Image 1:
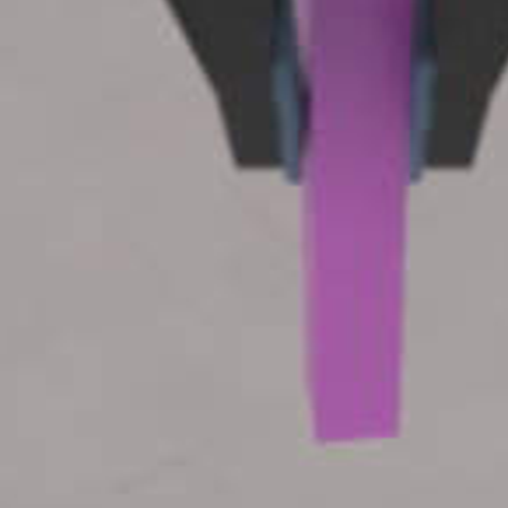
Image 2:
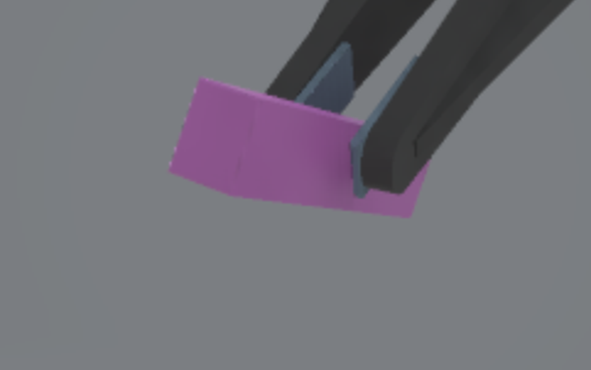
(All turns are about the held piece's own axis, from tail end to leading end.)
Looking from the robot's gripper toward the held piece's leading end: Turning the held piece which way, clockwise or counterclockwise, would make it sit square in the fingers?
clockwise
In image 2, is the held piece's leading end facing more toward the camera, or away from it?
toward
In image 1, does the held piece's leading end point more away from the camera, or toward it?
away
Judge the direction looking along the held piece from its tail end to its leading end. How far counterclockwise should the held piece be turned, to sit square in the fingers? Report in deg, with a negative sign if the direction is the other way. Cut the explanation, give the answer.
-7.7
